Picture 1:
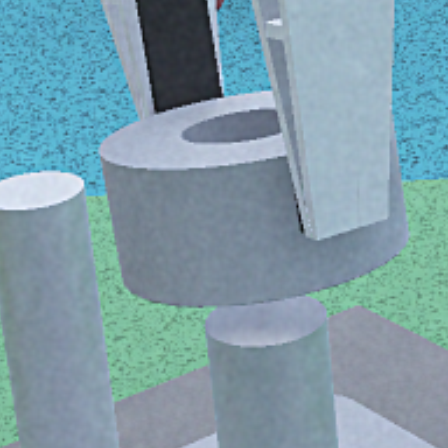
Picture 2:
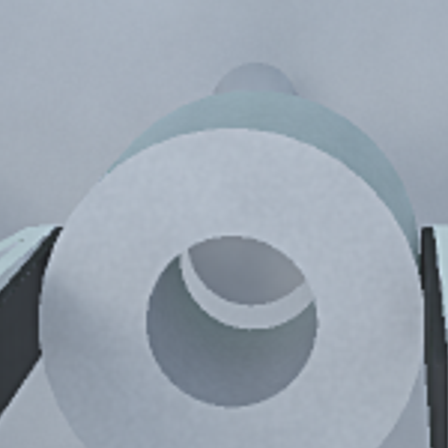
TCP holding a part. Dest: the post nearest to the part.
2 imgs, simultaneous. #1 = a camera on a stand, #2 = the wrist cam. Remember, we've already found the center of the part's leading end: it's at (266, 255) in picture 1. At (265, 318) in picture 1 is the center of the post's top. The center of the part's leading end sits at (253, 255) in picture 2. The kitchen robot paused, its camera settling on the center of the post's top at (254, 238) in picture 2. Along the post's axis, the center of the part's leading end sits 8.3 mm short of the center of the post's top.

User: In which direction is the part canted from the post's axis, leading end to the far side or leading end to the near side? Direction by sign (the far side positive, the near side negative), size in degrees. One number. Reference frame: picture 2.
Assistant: 0
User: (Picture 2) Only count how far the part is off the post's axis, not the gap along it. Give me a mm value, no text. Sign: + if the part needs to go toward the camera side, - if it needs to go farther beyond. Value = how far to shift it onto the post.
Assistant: -1.0
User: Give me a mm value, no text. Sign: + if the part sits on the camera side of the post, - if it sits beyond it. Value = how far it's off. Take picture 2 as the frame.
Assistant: 1.0
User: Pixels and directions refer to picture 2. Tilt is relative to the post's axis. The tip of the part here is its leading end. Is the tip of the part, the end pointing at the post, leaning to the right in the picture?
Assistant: Yes
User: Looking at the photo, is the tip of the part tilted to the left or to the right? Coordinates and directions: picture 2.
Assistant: To the right.
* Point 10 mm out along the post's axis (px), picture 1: (258, 244)
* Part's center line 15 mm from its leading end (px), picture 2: (234, 313)
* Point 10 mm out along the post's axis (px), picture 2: (254, 271)
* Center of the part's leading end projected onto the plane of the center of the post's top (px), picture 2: (253, 229)
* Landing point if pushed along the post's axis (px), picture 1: (272, 315)
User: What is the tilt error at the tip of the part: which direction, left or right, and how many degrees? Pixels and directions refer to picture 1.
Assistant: Right, 3°
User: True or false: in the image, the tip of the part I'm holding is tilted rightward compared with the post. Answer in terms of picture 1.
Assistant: True
